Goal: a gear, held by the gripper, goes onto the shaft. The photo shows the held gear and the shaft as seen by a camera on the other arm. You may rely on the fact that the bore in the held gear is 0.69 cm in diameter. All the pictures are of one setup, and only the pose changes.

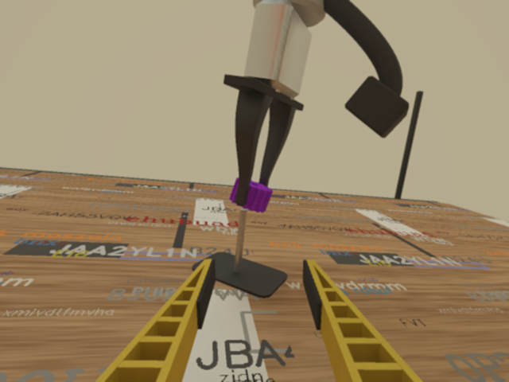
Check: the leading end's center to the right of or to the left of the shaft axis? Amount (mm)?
2.6 mm right
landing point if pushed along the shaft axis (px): (246, 211)
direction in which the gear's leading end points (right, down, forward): [-0.35, 0.92, 0.18]

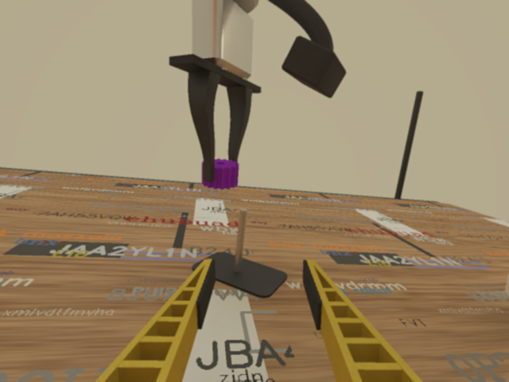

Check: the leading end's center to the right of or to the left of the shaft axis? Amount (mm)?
22.9 mm left
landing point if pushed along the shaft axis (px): (218, 202)
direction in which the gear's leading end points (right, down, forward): [-0.08, 0.93, 0.35]

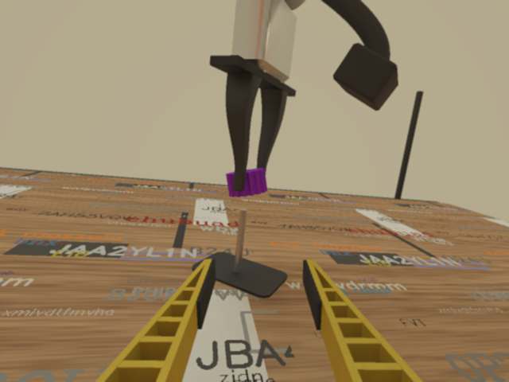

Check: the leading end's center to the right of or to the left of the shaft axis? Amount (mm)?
2.5 mm right
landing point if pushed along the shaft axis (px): (246, 211)
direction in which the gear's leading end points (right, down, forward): [0.14, 0.98, 0.15]

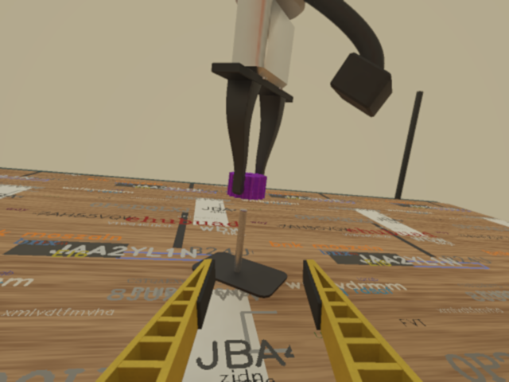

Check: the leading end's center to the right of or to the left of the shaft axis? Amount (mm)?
0.6 mm right
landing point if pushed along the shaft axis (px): (244, 209)
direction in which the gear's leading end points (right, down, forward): [-0.12, 0.98, 0.17]

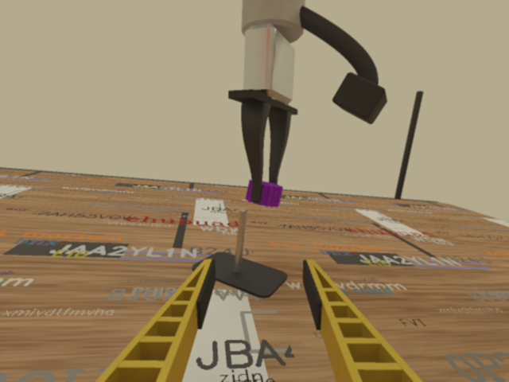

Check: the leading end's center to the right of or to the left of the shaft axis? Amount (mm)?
15.7 mm right
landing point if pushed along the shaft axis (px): (261, 204)
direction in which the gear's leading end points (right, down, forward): [-0.21, 0.97, 0.14]

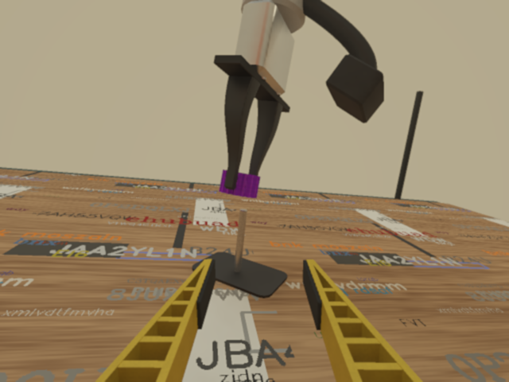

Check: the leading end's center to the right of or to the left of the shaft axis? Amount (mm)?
6.3 mm left
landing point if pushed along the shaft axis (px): (236, 209)
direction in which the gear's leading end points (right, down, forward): [-0.18, 0.98, 0.04]
